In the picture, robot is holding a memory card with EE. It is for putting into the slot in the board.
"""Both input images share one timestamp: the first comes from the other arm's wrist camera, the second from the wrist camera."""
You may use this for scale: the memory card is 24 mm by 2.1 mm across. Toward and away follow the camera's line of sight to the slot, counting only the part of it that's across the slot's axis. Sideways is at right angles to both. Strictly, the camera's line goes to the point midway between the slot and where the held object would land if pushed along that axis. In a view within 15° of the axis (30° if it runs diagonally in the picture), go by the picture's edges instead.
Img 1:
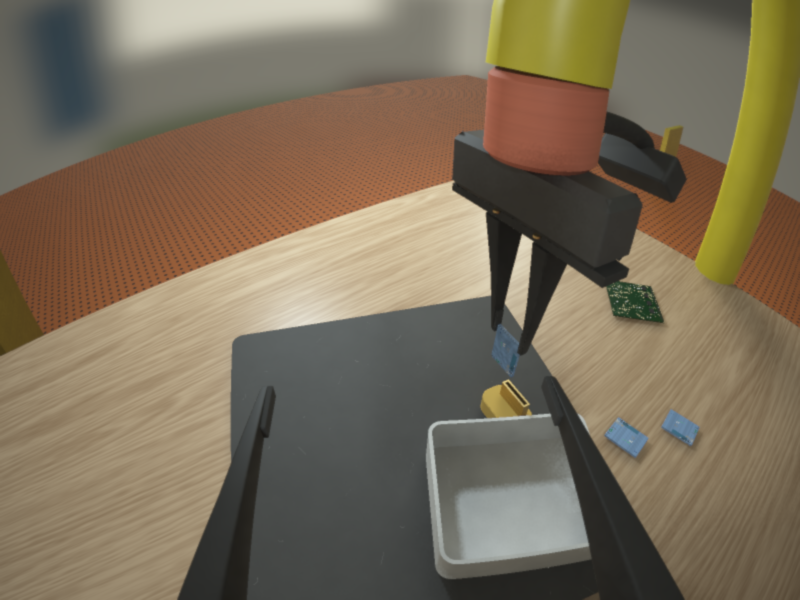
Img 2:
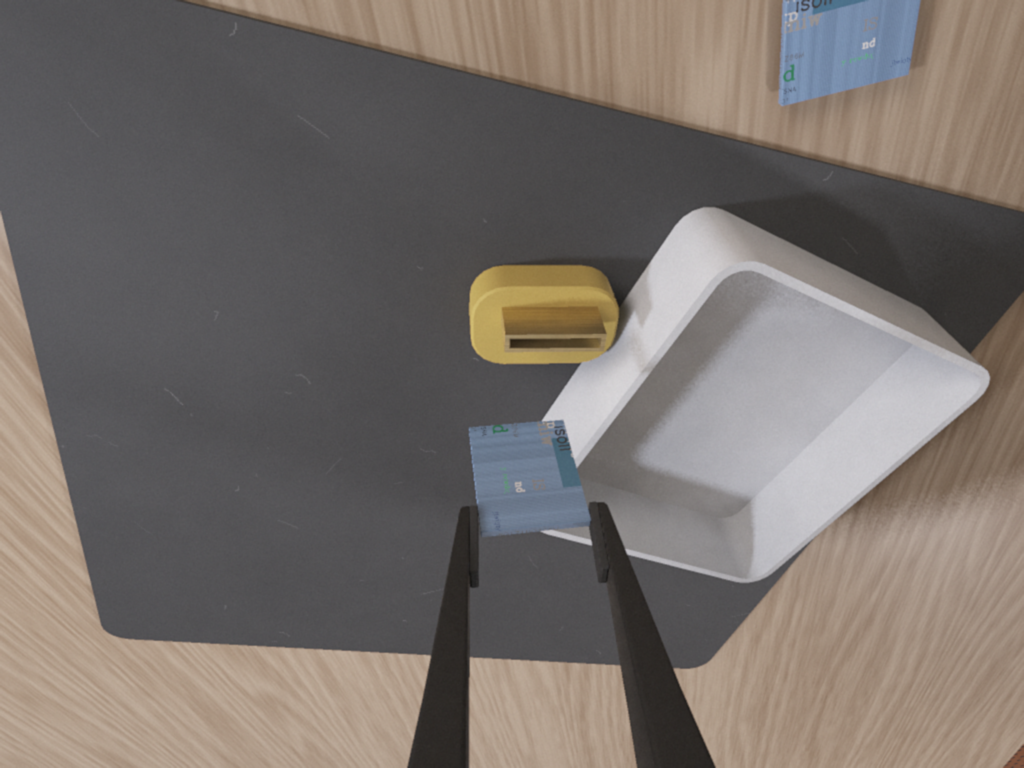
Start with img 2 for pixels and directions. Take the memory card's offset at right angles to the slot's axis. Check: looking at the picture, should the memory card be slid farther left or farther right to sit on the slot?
Farther right
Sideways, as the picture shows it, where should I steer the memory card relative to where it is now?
Further right
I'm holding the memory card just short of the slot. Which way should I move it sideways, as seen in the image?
Right.
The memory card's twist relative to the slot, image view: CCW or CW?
CCW
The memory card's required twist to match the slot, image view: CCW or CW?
CW
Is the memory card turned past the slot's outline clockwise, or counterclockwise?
counterclockwise
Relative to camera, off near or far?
Far
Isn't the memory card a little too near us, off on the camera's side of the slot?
No
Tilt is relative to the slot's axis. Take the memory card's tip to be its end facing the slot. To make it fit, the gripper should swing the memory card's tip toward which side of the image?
Right
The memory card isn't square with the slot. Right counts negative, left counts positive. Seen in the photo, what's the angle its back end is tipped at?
-3°
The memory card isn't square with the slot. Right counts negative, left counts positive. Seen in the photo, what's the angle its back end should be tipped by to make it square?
3°
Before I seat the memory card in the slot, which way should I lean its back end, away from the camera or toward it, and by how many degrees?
Toward the camera, by 2 degrees.
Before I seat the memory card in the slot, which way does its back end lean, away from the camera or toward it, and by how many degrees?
Away from the camera, by 2 degrees.
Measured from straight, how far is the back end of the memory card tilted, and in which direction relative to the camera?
2°, away from the camera
